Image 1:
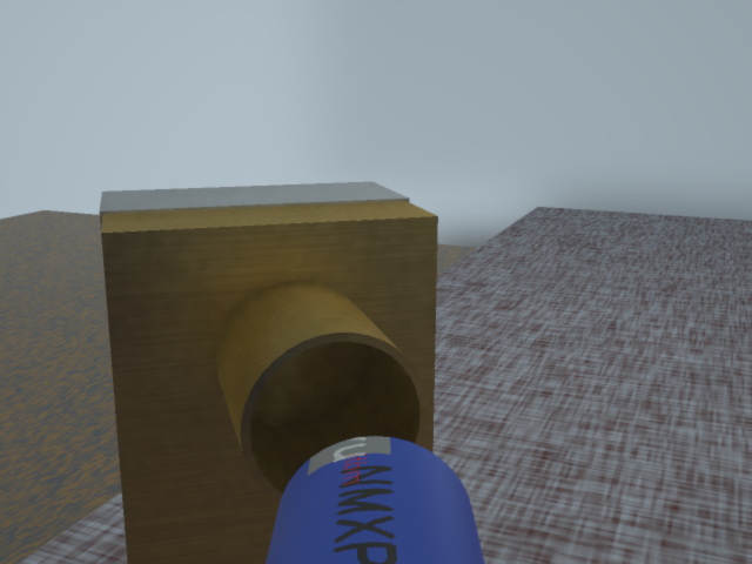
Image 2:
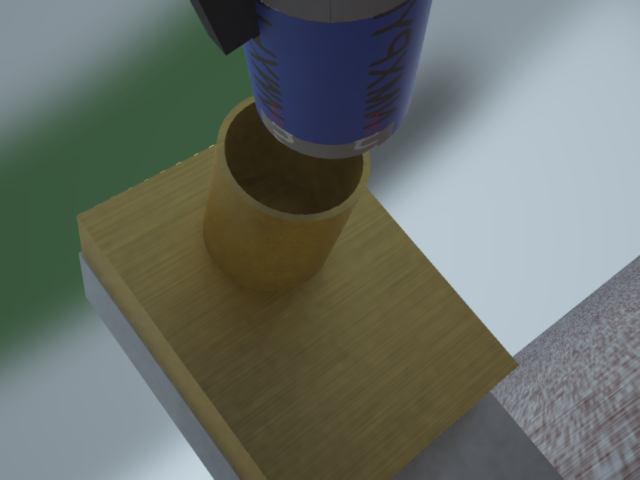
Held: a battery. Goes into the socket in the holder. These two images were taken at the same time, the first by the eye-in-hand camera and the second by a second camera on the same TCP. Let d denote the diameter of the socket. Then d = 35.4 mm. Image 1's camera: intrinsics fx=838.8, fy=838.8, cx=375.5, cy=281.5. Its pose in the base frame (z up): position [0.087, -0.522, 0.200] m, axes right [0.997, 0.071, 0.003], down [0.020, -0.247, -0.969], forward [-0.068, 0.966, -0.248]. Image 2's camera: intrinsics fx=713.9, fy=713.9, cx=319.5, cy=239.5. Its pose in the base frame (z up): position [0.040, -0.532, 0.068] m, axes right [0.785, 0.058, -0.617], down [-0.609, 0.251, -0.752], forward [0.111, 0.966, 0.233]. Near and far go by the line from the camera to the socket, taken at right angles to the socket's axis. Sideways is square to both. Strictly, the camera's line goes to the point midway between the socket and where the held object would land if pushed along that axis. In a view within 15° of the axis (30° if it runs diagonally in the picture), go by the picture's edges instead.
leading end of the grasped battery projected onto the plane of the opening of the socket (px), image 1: [330, 447]
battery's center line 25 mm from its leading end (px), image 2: [332, 14]
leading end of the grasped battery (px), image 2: [332, 87]
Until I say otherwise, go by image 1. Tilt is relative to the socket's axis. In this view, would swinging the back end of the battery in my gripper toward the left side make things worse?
Yes
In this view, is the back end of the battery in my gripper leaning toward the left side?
Yes
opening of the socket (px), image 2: [295, 152]
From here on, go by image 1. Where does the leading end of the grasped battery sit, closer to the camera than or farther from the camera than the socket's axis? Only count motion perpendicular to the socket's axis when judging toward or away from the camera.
farther
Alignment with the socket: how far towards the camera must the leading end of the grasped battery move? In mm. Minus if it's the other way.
3.5
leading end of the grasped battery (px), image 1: [375, 526]
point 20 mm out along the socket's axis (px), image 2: [312, 103]
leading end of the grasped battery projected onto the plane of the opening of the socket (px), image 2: [302, 168]
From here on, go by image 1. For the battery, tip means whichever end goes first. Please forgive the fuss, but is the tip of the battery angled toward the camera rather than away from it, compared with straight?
No
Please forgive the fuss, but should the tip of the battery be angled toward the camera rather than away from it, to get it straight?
Yes
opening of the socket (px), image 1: [337, 425]
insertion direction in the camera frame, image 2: [-0.22, 0.45, 0.87]
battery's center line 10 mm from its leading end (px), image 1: [375, 559]
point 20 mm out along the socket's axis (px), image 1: [364, 469]
